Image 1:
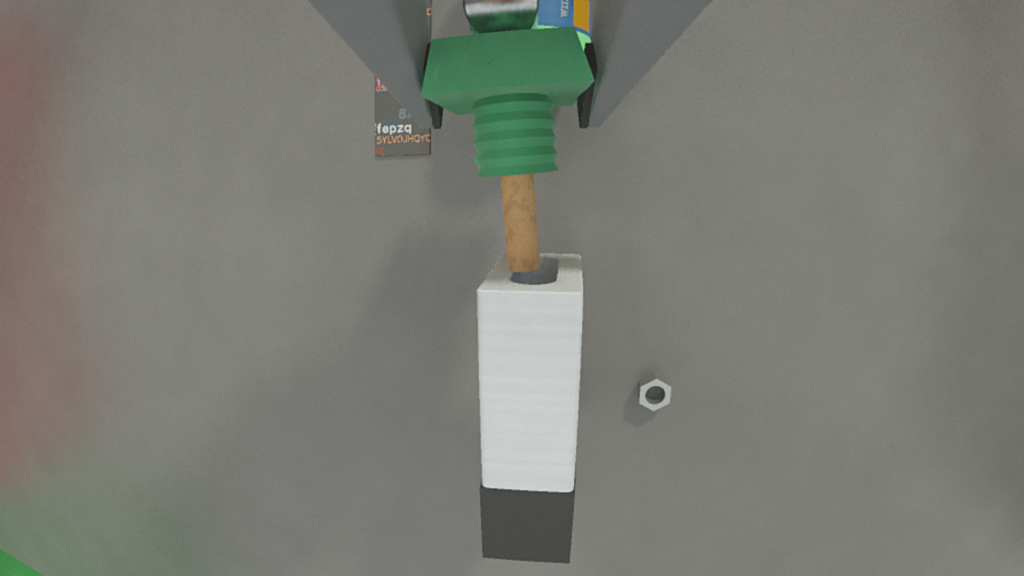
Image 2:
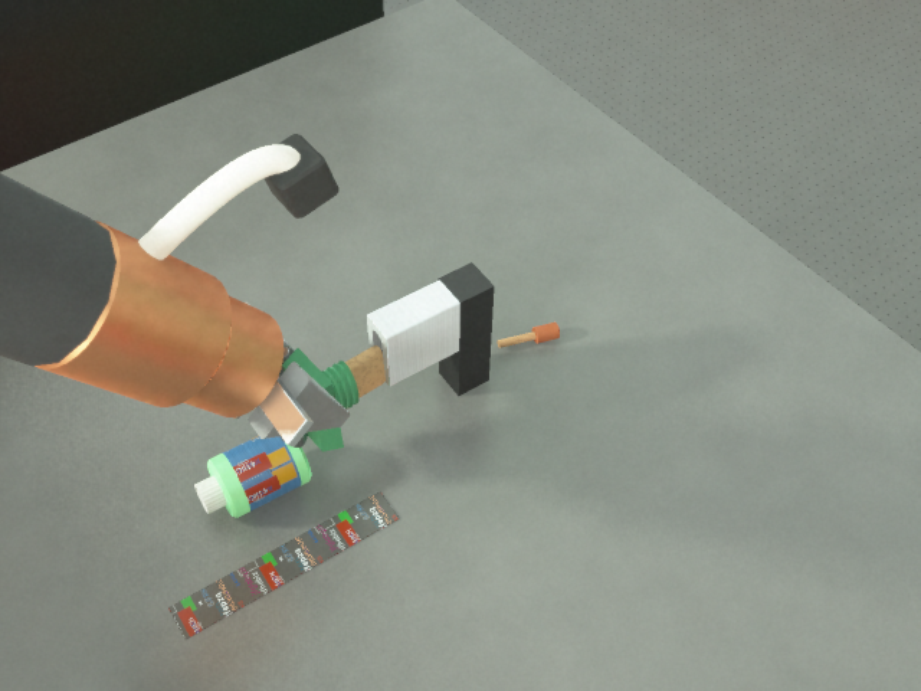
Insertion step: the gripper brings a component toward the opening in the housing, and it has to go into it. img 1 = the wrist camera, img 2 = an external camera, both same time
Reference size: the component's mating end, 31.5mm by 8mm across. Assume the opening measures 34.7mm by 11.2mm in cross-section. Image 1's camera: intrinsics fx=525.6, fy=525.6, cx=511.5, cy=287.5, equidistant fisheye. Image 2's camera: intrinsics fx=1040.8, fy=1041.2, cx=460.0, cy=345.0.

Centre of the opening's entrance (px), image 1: (536, 269)
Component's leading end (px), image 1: (524, 259)
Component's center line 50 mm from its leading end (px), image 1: (509, 75)
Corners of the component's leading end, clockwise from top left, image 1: (512, 251), (537, 249), (539, 270), (508, 272)
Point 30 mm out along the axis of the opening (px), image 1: (537, 151)
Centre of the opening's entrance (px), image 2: (378, 351)
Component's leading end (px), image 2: (380, 363)
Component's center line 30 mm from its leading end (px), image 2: (339, 387)
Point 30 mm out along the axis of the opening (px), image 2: (334, 373)
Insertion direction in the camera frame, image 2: [0.83, -0.42, 0.36]
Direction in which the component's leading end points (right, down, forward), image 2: [0.78, -0.47, 0.42]
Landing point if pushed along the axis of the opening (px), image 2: (381, 363)
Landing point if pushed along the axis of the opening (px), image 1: (524, 263)
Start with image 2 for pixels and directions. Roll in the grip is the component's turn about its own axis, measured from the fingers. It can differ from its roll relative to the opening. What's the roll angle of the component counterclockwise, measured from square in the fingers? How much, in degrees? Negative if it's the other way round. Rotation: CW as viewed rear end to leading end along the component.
-1.9
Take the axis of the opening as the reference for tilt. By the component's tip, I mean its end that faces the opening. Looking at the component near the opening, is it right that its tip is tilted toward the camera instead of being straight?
No
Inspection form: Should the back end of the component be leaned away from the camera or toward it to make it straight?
The back end should be leaned 3.4° away from the camera.
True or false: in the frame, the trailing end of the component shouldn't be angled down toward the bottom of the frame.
True
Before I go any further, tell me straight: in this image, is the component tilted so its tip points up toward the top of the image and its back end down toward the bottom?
Yes
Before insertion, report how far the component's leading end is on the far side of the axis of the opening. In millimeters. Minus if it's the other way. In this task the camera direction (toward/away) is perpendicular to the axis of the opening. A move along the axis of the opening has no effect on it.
3.8
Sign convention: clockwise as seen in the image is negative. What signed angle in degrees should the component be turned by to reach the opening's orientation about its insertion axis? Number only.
-4.8
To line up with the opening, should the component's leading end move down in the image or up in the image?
Up
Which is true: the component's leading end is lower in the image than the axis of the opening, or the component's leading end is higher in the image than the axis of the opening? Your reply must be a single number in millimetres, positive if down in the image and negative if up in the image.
7.3
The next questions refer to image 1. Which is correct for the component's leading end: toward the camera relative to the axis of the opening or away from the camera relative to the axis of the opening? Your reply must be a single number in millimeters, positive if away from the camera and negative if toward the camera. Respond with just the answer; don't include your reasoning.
7.6
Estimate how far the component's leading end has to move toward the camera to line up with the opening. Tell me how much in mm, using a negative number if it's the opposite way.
7.6
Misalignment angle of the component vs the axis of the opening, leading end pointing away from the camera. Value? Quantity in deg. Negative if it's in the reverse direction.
0.5
